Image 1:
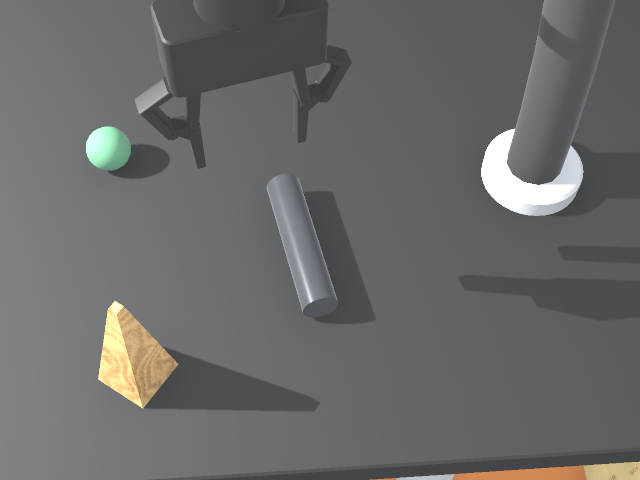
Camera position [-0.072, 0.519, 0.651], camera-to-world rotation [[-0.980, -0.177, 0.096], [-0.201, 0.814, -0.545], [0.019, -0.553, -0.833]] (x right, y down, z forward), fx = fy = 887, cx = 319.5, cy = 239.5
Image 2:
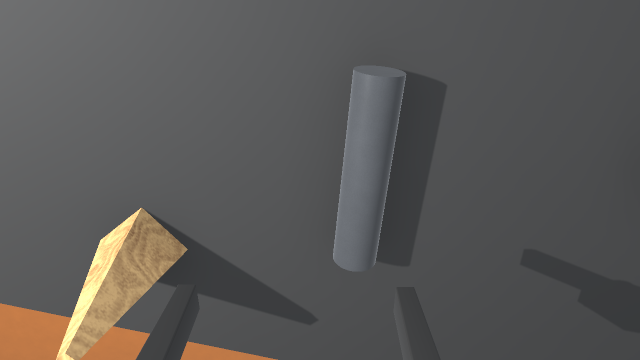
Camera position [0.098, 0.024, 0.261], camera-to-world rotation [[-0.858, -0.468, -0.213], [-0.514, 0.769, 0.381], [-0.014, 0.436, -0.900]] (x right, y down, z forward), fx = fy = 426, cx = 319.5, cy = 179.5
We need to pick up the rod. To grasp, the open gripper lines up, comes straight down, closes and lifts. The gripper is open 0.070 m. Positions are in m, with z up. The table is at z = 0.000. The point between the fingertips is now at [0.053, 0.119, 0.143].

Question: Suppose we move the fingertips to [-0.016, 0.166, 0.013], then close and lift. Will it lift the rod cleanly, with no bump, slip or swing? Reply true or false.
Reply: true
